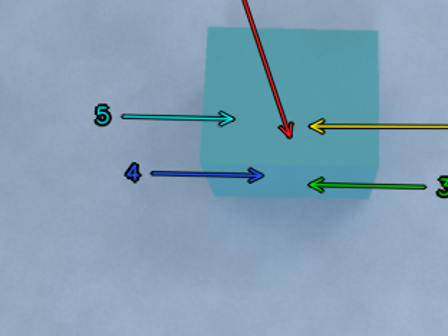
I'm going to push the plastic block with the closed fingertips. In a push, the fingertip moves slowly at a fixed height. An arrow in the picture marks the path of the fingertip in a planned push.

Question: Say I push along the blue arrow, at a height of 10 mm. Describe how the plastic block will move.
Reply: It slides, and turns counterclockwise by about 30° (seen from above).
